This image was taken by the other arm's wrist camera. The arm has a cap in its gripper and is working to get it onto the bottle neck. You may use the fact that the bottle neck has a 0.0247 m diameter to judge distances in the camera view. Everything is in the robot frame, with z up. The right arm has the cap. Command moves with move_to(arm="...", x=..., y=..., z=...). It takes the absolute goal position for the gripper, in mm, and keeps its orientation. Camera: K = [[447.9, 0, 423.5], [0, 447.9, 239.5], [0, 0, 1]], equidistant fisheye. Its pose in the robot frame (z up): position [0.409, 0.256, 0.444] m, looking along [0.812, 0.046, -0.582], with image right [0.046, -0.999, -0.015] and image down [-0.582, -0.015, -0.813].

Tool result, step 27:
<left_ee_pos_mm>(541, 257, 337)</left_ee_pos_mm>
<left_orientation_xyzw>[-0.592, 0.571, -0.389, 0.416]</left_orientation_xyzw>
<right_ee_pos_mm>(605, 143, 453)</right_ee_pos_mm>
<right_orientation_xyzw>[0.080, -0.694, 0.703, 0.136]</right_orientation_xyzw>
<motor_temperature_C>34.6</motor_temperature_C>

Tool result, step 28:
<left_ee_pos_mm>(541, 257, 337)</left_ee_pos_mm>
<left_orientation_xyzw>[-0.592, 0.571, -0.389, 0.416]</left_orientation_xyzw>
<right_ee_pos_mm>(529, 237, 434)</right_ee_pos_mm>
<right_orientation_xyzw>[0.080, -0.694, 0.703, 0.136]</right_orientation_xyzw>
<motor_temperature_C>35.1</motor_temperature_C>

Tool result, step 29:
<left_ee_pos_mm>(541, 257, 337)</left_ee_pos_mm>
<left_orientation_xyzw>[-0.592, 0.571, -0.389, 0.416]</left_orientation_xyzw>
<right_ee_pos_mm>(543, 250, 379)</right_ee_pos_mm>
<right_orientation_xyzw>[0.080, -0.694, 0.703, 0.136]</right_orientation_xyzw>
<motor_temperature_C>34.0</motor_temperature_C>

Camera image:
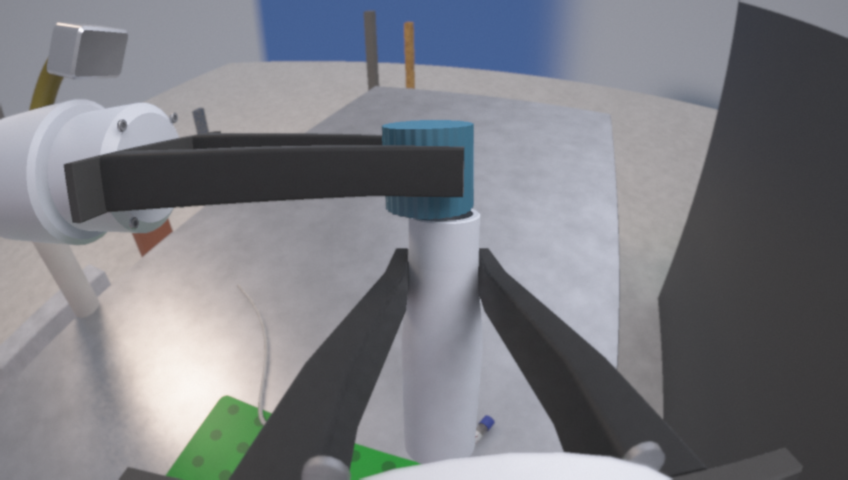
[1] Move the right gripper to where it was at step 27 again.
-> move_to(arm="right", x=605, y=143, z=453)
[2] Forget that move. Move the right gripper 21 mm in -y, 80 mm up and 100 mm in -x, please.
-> move_to(arm="right", x=443, y=229, z=459)
